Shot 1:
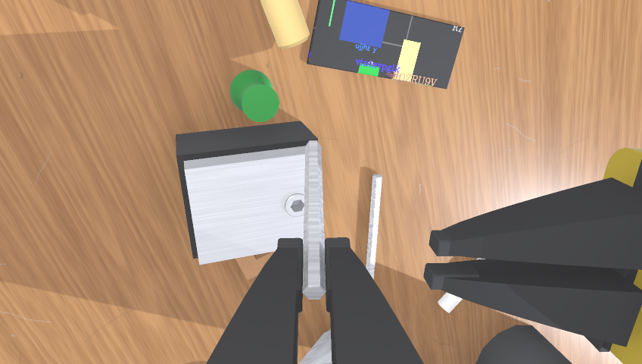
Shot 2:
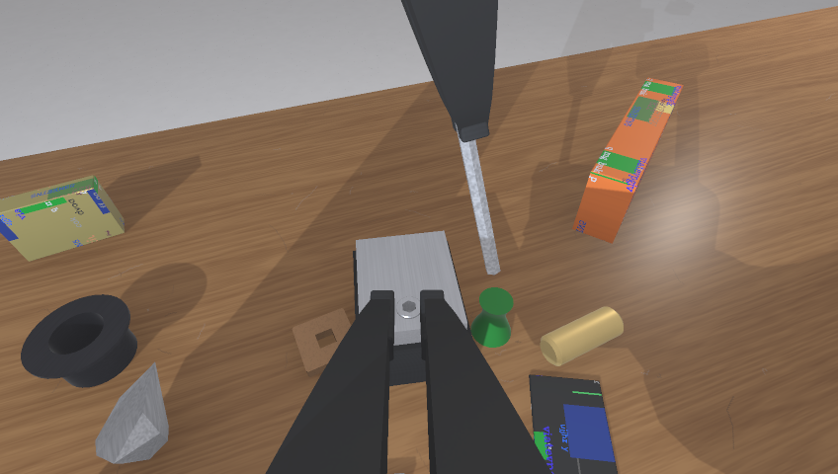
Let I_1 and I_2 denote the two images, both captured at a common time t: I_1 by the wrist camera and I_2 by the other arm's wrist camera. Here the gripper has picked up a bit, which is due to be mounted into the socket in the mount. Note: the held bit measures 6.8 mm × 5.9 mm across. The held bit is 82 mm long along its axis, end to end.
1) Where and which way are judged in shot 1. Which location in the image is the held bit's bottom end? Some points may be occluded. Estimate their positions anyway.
[313, 146]
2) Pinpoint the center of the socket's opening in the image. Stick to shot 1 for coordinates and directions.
[297, 205]
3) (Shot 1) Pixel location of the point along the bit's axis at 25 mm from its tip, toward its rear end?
[313, 178]
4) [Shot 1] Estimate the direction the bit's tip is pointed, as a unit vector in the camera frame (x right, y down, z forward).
[-0.02, -0.57, 0.82]
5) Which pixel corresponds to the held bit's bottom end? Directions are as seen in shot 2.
[493, 271]
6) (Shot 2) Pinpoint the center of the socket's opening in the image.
[409, 306]
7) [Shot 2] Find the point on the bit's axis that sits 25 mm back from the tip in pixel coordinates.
[484, 224]
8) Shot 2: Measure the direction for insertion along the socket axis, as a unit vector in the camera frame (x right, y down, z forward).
[0.02, 0.71, 0.71]
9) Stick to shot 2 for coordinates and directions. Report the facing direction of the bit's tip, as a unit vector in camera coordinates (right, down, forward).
[0.25, 0.84, 0.49]
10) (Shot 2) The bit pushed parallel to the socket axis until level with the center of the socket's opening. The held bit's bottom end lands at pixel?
[488, 302]
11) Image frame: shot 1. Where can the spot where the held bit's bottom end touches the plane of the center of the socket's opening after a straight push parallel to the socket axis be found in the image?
[299, 130]
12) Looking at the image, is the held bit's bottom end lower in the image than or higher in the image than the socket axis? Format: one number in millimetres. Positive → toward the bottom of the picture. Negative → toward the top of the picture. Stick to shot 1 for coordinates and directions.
-39.4
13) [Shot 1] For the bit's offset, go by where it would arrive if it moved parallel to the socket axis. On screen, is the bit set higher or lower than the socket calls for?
higher
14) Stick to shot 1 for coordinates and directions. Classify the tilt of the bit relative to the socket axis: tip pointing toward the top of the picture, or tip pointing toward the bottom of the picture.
up
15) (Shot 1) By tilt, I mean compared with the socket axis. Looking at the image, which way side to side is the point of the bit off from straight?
Right
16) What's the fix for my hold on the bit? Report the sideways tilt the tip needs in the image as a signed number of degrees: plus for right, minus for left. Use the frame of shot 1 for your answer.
-15°
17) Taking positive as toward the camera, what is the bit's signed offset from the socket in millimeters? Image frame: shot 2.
-5.9 mm
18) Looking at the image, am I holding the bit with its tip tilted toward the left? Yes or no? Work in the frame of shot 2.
No
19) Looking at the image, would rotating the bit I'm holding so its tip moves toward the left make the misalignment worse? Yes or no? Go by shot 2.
No
